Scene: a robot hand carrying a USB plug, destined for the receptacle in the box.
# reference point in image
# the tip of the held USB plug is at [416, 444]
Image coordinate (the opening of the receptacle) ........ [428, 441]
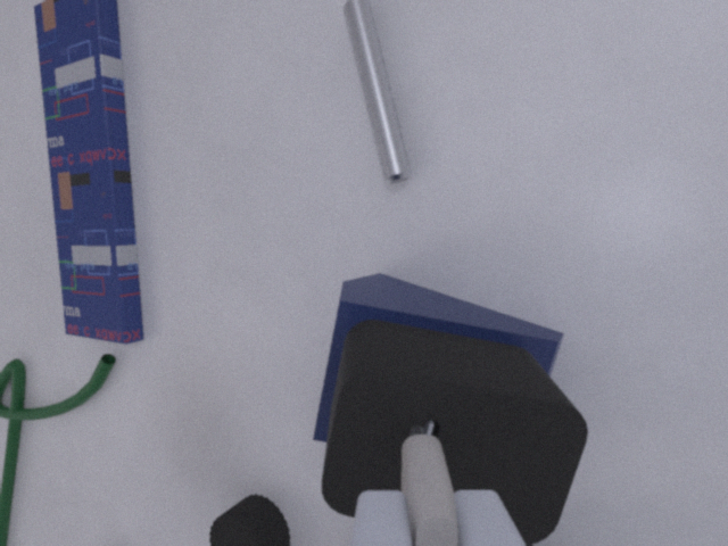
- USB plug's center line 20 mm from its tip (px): [430, 523]
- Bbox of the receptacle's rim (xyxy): [416, 420, 439, 461]
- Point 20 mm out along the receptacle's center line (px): [445, 519]
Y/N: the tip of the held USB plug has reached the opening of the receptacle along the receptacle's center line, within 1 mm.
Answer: Yes
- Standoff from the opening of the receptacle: 0.1 mm
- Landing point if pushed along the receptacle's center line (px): [416, 444]
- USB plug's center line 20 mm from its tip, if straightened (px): [430, 523]
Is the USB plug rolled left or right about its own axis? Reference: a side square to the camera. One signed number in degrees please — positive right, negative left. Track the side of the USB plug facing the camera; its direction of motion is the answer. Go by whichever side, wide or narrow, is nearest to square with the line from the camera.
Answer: 10
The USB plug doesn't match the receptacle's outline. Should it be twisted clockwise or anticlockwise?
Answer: clockwise
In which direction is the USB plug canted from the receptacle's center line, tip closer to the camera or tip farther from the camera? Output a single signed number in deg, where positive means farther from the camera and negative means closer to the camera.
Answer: 0
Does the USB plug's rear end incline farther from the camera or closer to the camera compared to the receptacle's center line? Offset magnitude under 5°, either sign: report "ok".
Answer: ok
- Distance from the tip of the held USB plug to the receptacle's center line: 2.3 mm
